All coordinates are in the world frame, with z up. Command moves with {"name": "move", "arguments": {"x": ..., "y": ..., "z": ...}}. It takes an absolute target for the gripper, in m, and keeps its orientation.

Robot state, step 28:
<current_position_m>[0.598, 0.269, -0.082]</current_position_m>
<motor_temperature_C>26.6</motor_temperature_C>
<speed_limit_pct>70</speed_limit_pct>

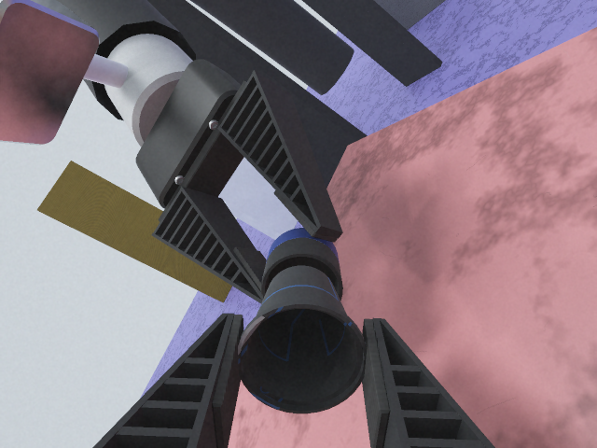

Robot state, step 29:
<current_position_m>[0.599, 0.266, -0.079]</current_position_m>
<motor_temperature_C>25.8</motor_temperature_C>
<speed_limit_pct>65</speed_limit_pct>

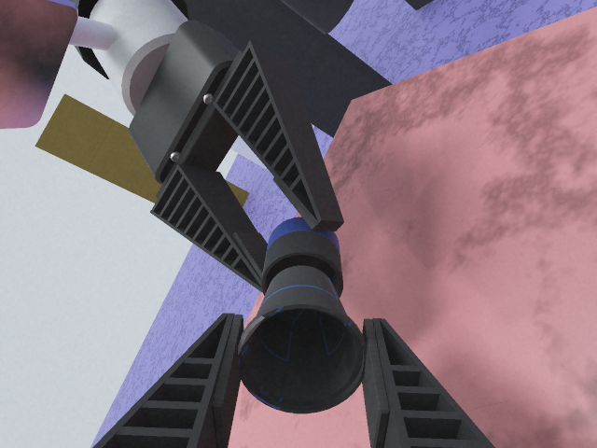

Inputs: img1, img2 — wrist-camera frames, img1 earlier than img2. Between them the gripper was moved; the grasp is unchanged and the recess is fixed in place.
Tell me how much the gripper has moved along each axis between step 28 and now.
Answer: [0.001, -0.003, 0.003]
